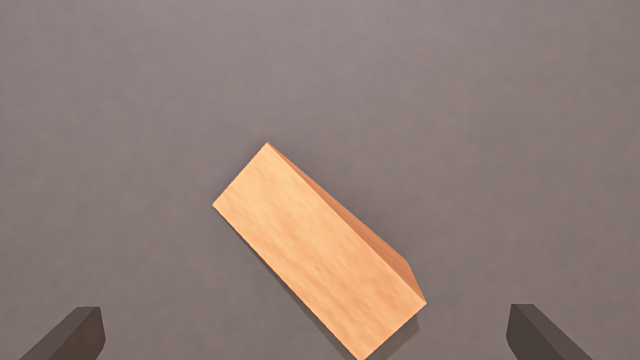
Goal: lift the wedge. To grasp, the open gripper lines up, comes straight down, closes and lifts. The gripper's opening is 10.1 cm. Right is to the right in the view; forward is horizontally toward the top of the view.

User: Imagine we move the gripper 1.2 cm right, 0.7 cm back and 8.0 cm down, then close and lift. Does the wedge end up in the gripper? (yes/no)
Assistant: no
